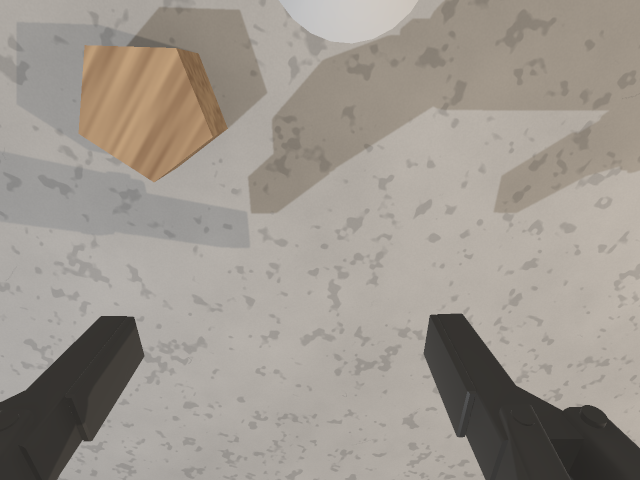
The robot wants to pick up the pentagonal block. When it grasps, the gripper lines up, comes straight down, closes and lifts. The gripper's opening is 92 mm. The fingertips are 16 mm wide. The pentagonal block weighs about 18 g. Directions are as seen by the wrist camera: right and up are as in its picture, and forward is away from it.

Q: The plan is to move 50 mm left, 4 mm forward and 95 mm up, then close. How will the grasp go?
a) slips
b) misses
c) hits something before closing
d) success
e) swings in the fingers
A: d

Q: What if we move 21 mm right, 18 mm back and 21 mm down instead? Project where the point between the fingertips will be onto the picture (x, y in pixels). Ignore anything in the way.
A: (353, 431)

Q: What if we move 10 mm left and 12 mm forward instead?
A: (260, 326)

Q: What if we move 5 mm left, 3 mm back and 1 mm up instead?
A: (267, 335)

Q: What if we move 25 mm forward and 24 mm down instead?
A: (290, 378)

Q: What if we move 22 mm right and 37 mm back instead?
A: (369, 382)

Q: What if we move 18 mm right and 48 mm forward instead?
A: (334, 306)

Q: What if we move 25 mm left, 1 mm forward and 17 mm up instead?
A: (208, 281)
